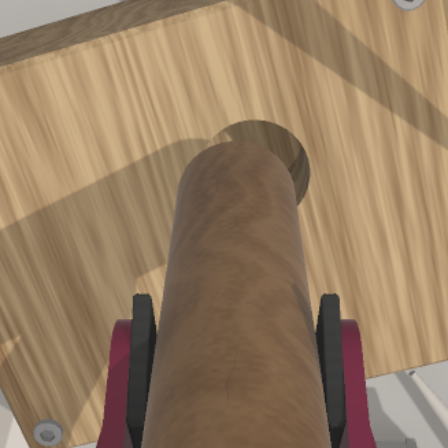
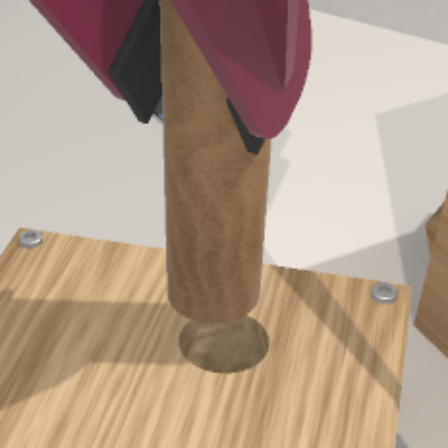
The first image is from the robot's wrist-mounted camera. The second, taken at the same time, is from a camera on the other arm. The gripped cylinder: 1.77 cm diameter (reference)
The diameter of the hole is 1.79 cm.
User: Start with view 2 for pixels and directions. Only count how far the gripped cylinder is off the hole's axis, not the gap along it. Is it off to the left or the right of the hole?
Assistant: left

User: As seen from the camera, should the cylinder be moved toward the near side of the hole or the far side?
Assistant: near
